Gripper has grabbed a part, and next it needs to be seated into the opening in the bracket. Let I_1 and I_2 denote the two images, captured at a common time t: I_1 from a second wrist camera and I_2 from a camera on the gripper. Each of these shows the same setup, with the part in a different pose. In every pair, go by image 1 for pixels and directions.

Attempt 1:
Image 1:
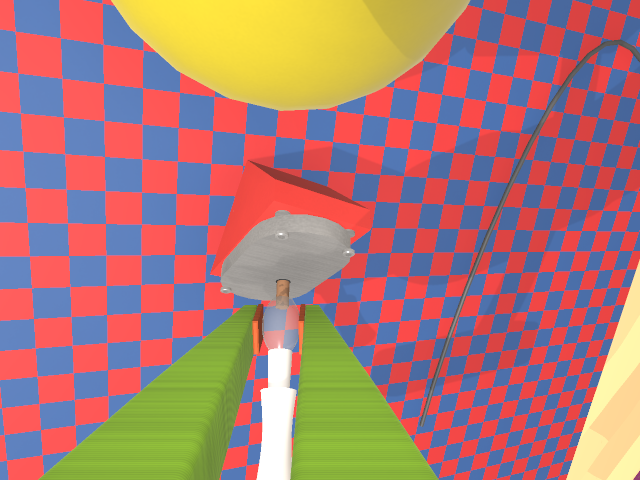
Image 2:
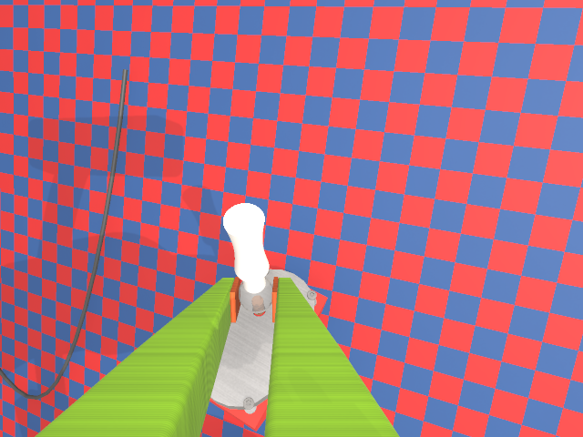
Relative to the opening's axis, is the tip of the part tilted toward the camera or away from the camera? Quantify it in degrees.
0°
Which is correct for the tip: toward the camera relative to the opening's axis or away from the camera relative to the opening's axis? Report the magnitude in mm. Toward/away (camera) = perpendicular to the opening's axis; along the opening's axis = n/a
0.0 mm

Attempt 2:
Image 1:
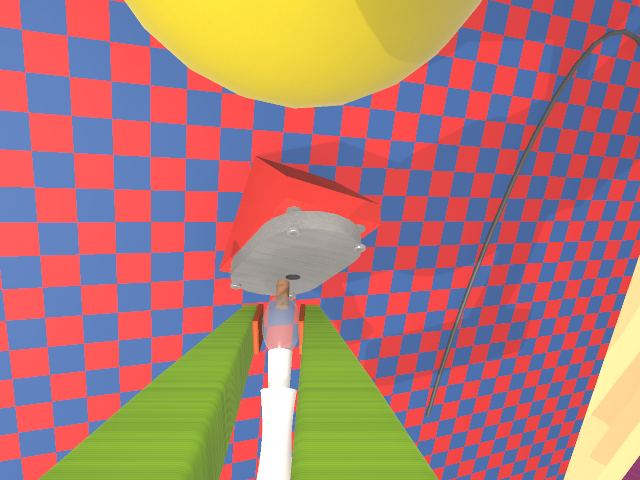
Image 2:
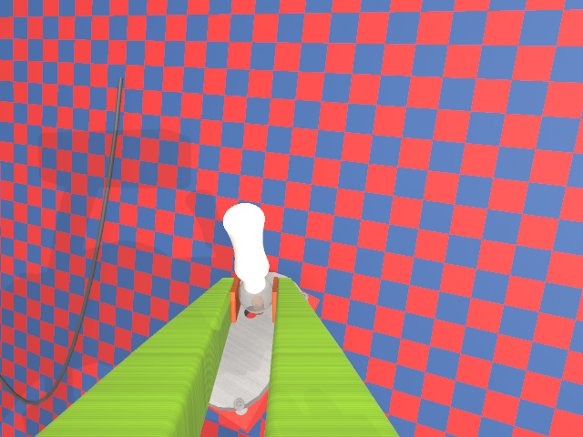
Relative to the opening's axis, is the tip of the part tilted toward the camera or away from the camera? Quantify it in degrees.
1° away
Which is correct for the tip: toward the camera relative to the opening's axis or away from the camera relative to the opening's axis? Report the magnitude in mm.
0.4 mm away

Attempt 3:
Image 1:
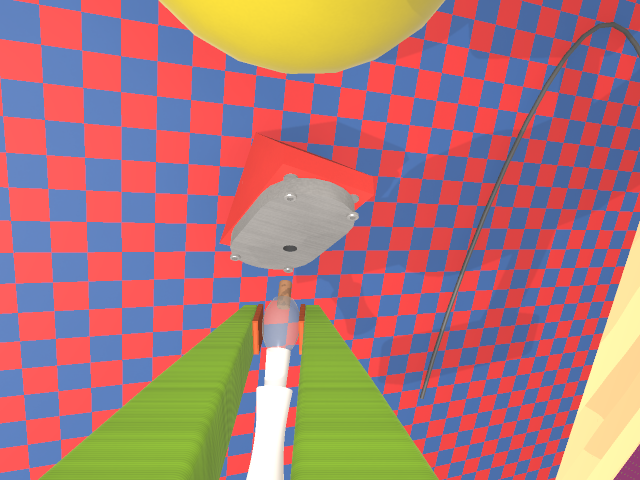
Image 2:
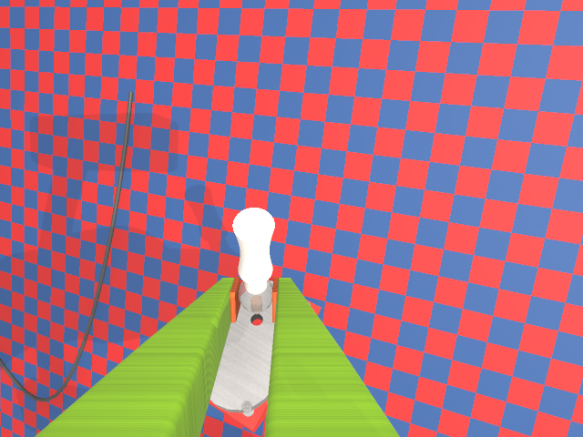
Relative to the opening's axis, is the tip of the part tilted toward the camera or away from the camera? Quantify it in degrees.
1° away
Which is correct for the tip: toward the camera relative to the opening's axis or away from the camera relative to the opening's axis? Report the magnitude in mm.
0.9 mm toward

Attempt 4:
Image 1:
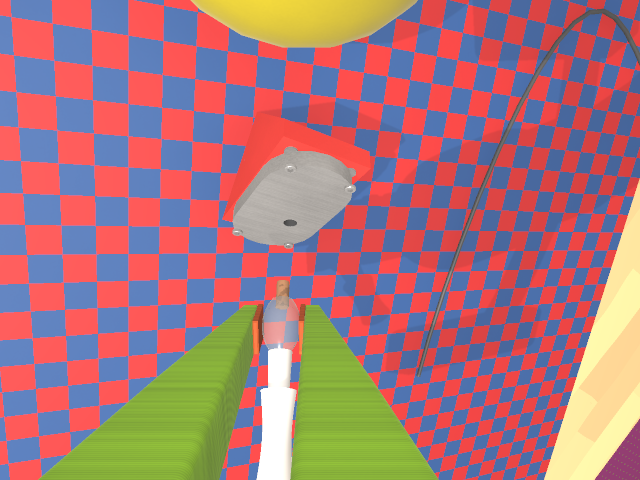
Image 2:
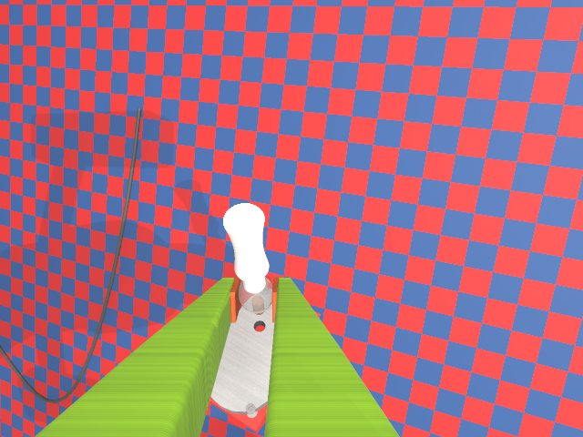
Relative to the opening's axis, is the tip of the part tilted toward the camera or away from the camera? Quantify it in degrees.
0°
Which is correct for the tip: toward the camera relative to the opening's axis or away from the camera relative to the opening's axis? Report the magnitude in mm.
2.7 mm toward

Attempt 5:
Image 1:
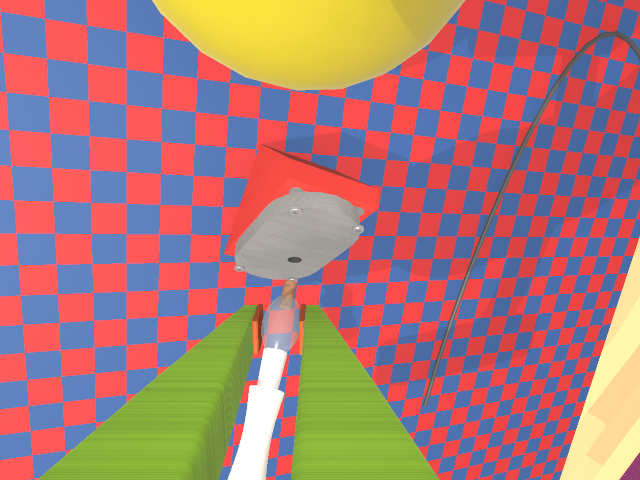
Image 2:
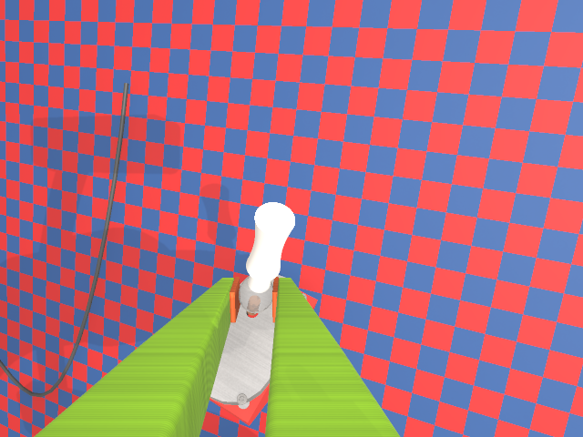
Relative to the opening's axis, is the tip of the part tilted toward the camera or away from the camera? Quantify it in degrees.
2° toward
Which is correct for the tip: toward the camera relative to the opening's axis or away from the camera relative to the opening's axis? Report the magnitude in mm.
3.9 mm toward

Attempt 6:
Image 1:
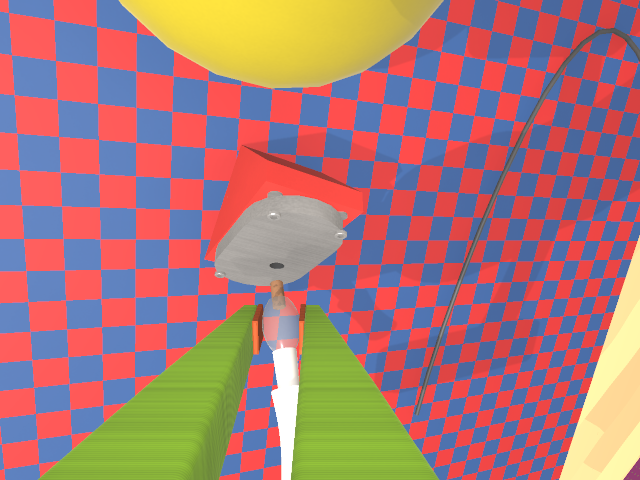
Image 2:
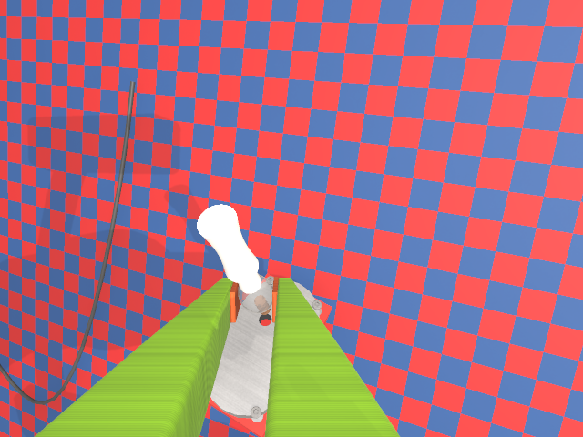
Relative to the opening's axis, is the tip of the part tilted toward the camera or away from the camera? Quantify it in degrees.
1° away
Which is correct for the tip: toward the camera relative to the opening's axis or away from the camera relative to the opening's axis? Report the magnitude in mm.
2.2 mm away
